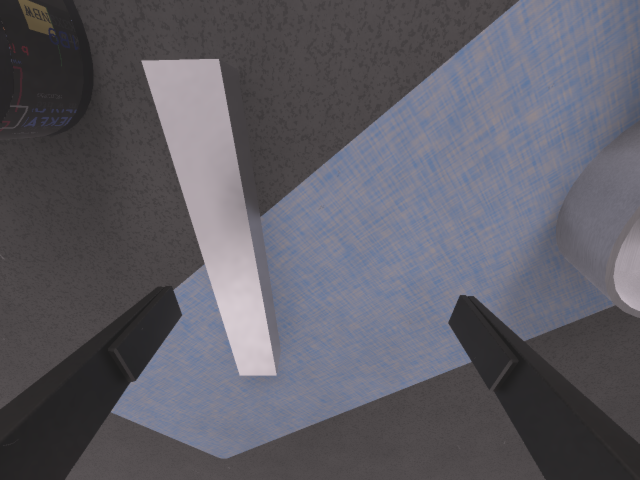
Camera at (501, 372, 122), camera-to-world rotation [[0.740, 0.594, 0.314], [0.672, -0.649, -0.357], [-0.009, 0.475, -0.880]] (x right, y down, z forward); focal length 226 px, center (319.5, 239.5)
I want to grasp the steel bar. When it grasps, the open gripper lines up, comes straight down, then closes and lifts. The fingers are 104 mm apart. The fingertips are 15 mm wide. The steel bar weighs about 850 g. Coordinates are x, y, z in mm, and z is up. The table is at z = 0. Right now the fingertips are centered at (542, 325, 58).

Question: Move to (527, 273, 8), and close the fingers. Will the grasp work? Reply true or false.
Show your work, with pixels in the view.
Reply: Open fingertips: (163, 277) and (327, 282)
Their height above the table: 8 mm
Way in: clear.
The fingers overlap it by 12 mm from their tips.
Width at the pads: 28 mm
Once gripped, the pads press on it head-on.
Weight: about 850 g
Center of mass: (239, 263), 14 mm horizontally from the middle of where it's gripped
The pads can hold that.
Answer: true

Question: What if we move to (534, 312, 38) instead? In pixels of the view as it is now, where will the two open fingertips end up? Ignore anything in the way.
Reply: (174, 275) and (398, 282)

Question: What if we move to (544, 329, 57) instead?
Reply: (189, 294) and (465, 302)
